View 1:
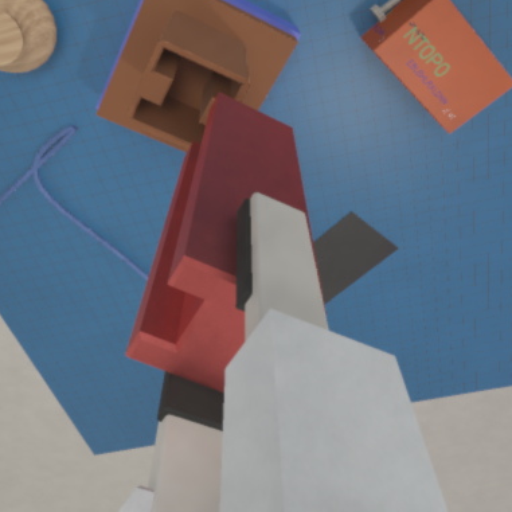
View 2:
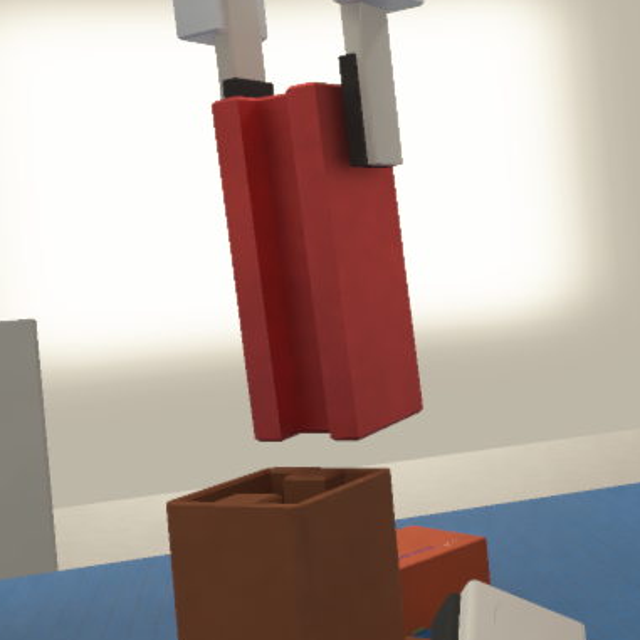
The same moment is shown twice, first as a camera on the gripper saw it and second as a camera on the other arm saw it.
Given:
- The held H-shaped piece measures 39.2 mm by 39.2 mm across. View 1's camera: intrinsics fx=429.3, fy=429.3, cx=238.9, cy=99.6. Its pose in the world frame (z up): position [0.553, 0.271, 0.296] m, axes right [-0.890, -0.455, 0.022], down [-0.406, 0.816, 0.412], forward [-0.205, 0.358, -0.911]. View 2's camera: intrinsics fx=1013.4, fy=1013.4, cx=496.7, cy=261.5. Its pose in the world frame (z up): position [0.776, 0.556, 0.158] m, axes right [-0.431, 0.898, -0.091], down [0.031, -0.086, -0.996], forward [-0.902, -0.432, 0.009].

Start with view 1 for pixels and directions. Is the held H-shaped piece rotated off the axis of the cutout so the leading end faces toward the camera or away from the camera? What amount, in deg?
1° away
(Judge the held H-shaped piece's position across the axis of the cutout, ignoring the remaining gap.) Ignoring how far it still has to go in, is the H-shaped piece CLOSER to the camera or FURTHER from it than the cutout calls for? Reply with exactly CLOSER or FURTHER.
FURTHER
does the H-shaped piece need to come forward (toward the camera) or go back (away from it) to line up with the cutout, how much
forward, 13.2 mm
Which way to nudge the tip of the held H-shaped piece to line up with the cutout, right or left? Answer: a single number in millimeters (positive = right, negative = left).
-26.9
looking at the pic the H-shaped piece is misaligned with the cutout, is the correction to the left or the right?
to the left
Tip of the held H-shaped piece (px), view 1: (237, 141)
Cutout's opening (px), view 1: (186, 102)
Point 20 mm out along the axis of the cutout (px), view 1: (182, 120)
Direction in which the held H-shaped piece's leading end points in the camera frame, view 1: [0.03, -0.39, 0.92]
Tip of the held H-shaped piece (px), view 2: (341, 426)
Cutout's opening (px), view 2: (281, 484)
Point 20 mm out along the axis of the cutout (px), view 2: (276, 418)
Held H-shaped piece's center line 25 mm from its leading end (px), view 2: (332, 351)
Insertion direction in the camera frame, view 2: [0.09, 1.00, -0.01]
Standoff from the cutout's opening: 12.0 mm
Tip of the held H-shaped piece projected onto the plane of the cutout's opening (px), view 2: (345, 463)
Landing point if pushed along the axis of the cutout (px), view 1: (237, 129)
